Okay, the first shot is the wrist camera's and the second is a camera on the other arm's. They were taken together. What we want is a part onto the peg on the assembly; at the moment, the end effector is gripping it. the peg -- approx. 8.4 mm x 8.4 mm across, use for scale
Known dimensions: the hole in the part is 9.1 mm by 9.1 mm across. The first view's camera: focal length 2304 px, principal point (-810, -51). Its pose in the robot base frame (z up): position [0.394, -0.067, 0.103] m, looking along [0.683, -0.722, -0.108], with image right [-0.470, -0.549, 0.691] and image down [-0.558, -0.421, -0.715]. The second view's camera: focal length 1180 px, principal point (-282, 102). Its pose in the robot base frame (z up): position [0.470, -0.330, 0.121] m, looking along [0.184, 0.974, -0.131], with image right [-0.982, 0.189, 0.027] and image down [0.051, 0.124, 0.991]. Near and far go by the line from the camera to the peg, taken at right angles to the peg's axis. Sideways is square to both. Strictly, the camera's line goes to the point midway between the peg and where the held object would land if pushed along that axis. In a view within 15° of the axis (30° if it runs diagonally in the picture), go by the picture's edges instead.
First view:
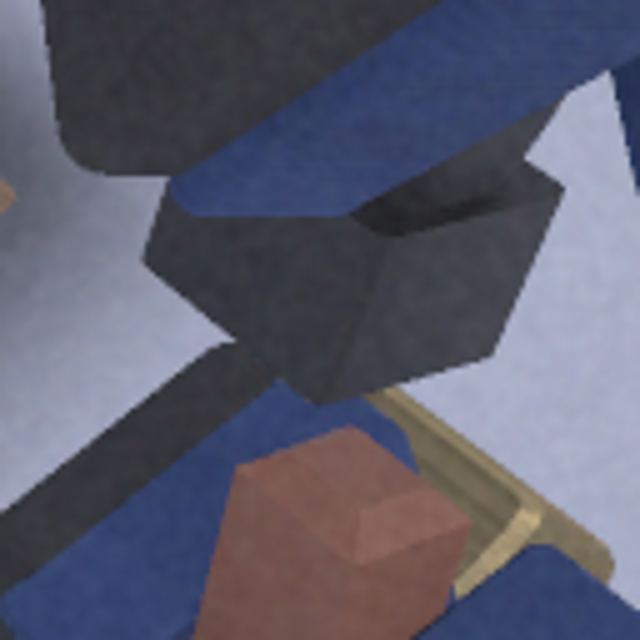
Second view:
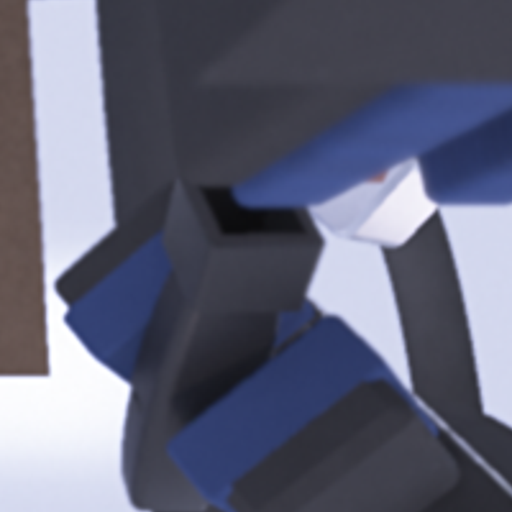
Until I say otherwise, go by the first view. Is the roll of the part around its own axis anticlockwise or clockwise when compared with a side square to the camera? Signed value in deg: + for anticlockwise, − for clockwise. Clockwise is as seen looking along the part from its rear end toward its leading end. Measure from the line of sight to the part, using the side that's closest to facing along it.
-33

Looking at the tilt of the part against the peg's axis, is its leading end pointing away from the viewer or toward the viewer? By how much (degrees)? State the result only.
toward, 3°

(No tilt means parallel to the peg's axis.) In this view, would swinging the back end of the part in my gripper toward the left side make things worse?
No

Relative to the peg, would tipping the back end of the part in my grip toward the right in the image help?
No

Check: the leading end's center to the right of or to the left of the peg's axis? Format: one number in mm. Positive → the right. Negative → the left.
-4

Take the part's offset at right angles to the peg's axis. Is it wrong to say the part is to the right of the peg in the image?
Yes

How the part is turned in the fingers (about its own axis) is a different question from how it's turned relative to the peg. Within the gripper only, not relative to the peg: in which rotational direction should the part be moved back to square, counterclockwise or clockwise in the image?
Clockwise

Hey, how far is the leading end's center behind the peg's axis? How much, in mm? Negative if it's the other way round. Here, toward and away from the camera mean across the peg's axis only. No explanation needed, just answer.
-5

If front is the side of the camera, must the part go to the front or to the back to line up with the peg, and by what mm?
To the back, 5 mm.
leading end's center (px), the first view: (311, 308)
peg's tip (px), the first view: (359, 468)
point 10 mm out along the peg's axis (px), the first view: (401, 323)
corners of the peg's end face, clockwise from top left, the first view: (291, 453), (359, 428), (429, 484), (360, 510)
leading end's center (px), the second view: (250, 206)
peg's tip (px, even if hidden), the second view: (315, 165)
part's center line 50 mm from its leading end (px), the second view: (164, 482)
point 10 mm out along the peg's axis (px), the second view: (282, 233)
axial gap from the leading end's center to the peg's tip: 13 mm
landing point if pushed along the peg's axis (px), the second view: (288, 118)
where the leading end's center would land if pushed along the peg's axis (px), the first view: (261, 502)

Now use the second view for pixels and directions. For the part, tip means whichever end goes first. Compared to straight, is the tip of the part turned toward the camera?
No

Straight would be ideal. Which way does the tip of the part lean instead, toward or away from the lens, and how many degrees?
Away from the lens, 3°
